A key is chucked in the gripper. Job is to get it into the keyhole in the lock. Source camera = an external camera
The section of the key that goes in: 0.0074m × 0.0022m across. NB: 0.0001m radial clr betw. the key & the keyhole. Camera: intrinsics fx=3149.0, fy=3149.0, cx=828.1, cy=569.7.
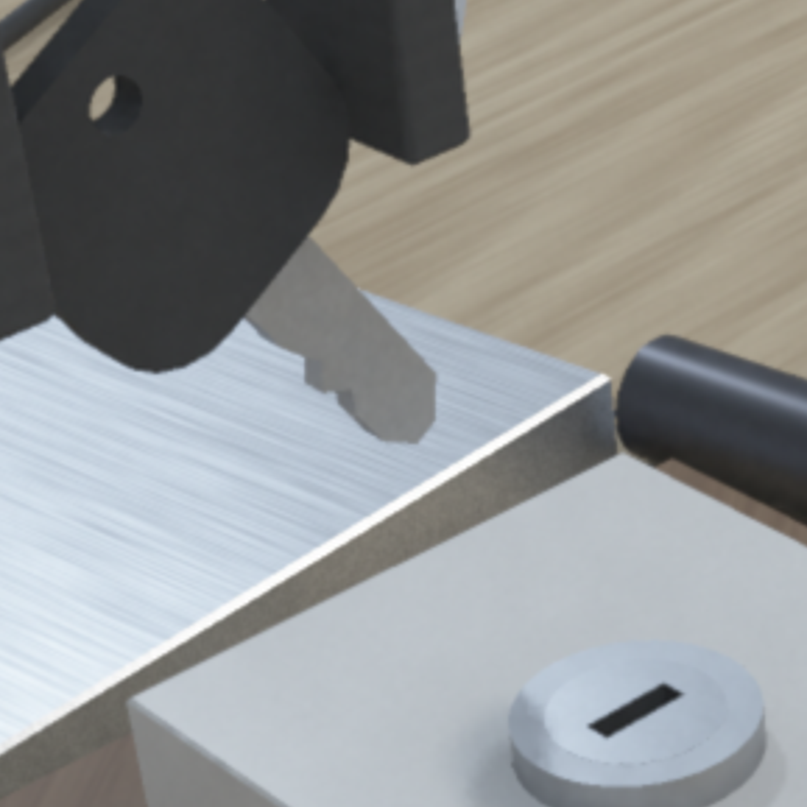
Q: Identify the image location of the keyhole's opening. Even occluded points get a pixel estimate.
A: [635, 710]
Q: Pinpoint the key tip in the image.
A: [417, 427]
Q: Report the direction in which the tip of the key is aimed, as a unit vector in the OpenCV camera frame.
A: [0.39, 0.48, 0.78]
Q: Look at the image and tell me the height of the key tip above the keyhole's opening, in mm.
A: 13.9 mm
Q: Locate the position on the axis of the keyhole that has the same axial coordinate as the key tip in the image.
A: [619, 549]
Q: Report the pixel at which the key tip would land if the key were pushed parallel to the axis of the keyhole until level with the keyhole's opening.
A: [438, 582]
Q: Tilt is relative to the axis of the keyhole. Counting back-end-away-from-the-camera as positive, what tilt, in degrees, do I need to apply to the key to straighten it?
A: 23 degrees
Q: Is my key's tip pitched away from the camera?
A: Yes.
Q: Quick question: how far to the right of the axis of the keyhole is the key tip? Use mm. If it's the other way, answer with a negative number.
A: -13.6
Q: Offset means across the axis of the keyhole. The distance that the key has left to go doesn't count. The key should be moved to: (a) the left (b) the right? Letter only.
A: b
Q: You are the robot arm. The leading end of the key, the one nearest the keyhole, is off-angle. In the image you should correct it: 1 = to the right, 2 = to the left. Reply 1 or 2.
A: 2
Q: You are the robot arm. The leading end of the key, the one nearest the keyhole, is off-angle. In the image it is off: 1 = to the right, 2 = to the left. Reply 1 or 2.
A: 1
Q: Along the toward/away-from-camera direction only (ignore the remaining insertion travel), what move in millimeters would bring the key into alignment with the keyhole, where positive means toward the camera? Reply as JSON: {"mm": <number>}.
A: {"mm": 20.9}
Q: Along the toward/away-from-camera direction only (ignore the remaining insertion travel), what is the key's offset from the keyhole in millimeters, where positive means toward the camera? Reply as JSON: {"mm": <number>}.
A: {"mm": -20.9}
